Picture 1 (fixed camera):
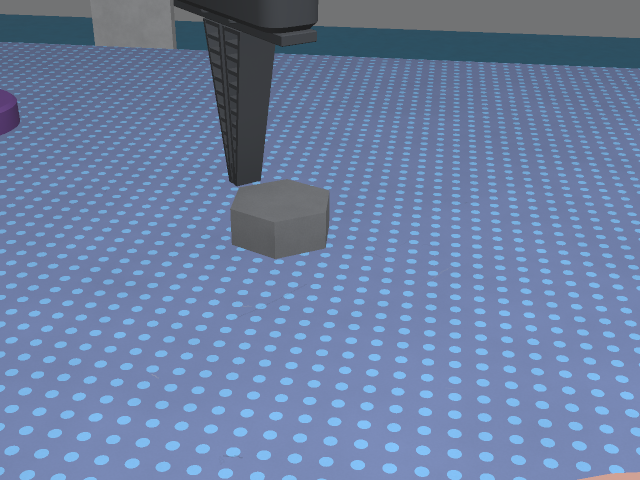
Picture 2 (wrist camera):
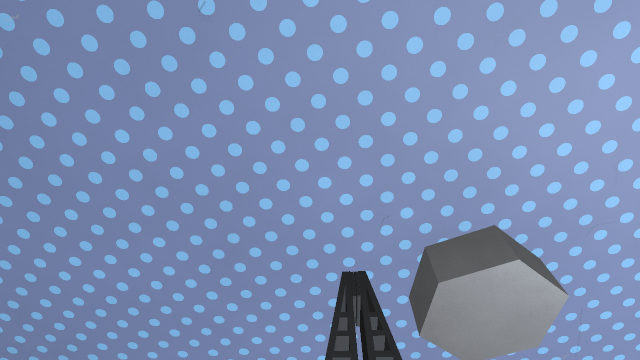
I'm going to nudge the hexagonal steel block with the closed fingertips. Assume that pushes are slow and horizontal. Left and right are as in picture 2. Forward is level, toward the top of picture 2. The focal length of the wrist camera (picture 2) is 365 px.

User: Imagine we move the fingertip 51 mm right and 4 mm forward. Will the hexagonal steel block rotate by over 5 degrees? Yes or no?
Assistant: Yes

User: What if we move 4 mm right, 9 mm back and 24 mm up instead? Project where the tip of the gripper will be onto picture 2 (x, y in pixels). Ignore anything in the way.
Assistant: [366, 347]
